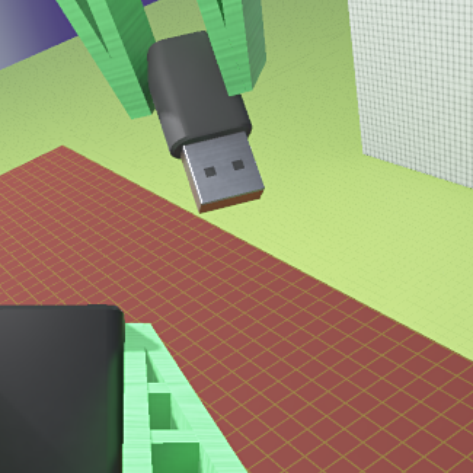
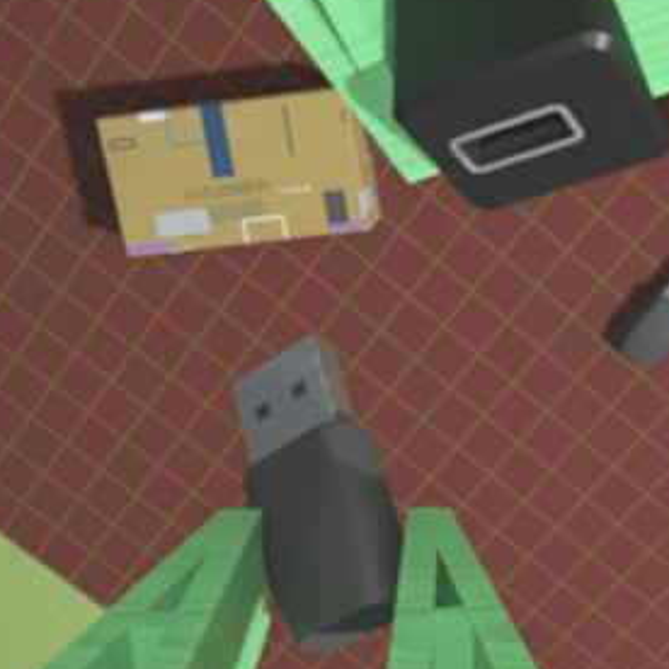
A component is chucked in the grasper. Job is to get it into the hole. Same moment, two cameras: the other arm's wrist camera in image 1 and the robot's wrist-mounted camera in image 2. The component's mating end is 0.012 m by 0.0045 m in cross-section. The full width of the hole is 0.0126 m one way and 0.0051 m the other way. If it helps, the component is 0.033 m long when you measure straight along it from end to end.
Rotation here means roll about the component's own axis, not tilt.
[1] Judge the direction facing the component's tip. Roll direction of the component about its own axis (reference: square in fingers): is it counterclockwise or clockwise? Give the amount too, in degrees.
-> 31.9° clockwise
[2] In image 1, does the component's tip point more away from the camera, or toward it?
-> toward
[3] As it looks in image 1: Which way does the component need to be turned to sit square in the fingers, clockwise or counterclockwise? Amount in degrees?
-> 31.9° counterclockwise
